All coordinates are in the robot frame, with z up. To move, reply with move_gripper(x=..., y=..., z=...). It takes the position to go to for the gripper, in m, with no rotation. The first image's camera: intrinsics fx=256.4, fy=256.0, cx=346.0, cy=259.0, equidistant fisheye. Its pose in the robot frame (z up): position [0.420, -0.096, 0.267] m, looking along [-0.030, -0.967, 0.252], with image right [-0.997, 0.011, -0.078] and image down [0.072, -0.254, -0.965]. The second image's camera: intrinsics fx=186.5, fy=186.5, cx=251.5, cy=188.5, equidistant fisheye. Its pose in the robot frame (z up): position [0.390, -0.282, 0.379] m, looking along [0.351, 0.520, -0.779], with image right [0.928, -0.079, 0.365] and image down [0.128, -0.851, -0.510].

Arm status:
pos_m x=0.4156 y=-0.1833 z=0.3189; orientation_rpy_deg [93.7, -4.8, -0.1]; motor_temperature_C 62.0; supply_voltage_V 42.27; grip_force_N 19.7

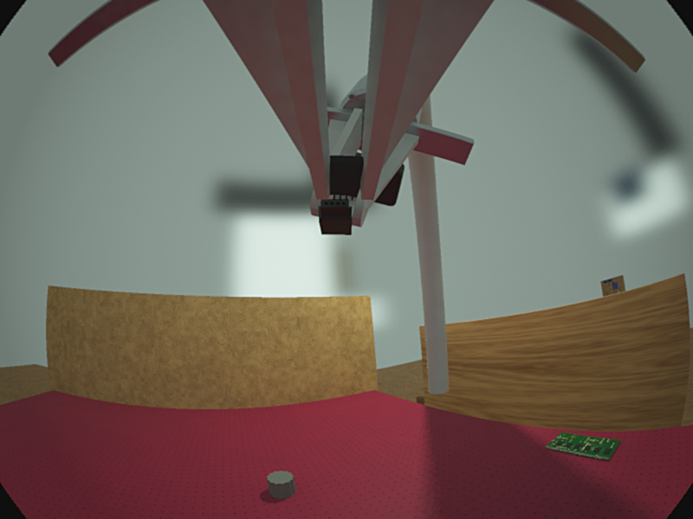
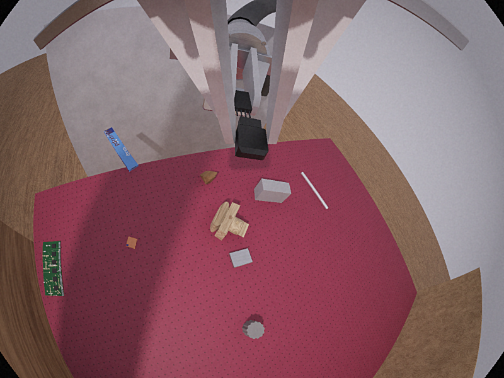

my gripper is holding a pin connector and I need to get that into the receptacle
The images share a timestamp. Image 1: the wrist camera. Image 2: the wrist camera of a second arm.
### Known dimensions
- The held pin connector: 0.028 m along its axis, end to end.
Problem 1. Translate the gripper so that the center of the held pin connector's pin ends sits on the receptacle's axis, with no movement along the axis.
move_gripper(x=0.4192, y=-0.1833, z=0.3183)

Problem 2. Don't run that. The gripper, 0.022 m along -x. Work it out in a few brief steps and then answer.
Now at x=0.4156 y=-0.1833 z=0.3189
Move by x=-0.0220 y=0.0000 z=0.0000
x: 0.4156 - 0.0220 = 0.3936
y: -0.1833 + 0.0000 = -0.1833
z: 0.3189 + 0.0000 = 0.3189
Answer: move_gripper(x=0.3936, y=-0.1833, z=0.3189)
